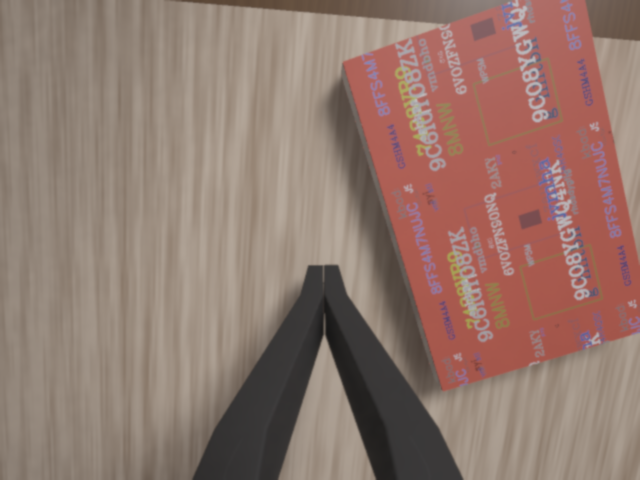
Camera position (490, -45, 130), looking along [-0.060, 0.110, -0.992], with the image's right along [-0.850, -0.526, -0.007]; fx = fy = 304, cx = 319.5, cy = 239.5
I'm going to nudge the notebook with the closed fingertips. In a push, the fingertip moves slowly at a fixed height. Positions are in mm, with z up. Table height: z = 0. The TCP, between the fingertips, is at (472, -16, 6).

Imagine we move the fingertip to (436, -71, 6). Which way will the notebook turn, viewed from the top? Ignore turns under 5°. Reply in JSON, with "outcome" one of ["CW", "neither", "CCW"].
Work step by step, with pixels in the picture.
The push goes from (323, 284) to (471, 217).
In the picture, it goes mostly right.
The center of mass is at (497, 201).
The push's line passes through the center of mass.
Pushing right, through the center of mass, slides it with almost no turn.
Answer: {"outcome": "neither"}
